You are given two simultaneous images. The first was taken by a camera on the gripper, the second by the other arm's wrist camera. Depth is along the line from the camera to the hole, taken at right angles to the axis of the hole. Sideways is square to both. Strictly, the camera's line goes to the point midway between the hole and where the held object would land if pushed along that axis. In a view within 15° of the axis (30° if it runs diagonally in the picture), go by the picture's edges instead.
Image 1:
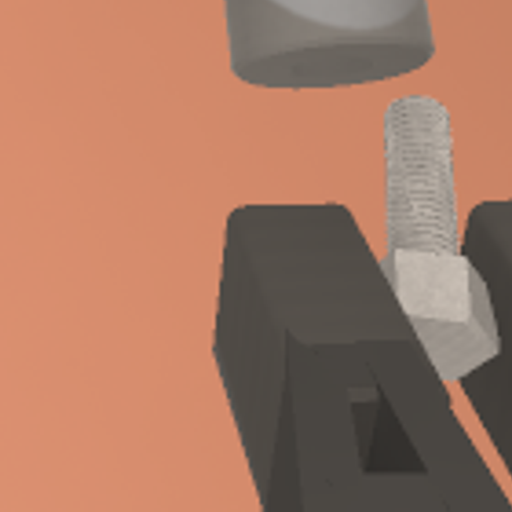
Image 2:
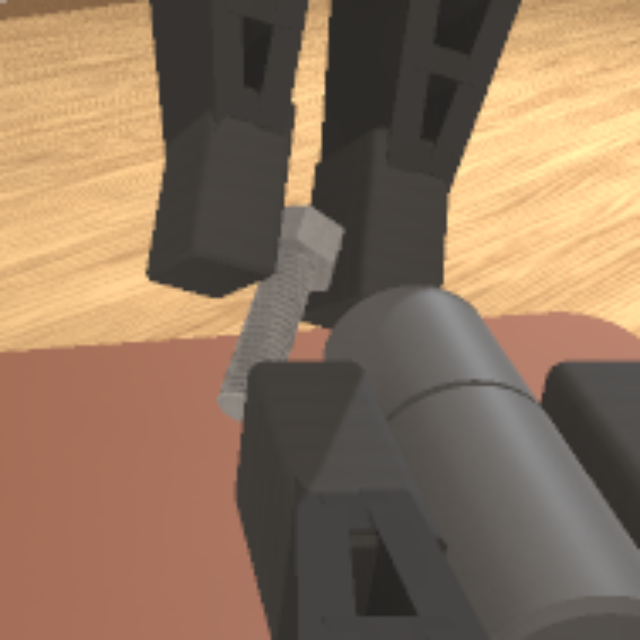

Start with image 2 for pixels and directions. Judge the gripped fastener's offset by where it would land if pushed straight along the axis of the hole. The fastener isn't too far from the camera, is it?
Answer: Yes, it is.

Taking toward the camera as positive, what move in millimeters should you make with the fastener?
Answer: 1.5 mm

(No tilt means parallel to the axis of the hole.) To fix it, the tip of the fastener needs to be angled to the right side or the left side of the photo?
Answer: It needs to be angled to the right side.

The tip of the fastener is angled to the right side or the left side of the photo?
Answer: It is angled to the left side.

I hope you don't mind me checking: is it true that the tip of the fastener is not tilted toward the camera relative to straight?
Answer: Yes

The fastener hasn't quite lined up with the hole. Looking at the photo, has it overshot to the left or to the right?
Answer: It has overshot to the left.

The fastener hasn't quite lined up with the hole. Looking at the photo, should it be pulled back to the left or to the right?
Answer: It should be pulled back to the right.
